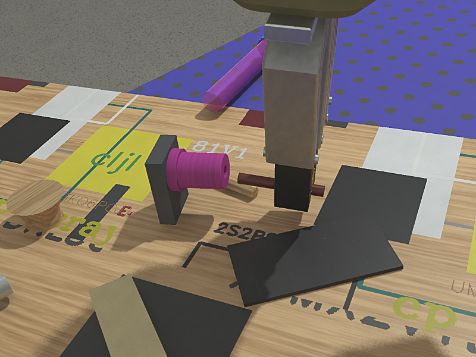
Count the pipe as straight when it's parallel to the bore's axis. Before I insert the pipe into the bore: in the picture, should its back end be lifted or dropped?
Lifted

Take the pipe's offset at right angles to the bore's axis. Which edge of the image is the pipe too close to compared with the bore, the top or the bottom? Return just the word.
bottom

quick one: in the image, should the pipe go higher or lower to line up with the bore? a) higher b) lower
a
